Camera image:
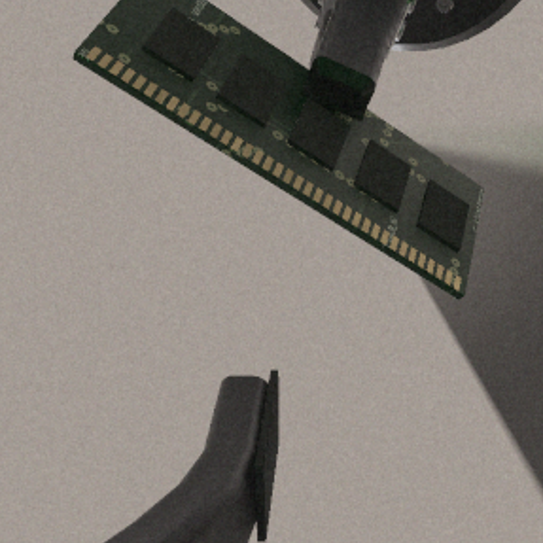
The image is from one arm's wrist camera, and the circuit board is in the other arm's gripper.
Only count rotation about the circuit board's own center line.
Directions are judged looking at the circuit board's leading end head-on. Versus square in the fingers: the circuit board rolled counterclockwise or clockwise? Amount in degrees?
Clockwise, 9.3 deg
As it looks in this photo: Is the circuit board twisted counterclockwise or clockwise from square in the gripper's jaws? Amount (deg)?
Clockwise, 9.3 deg
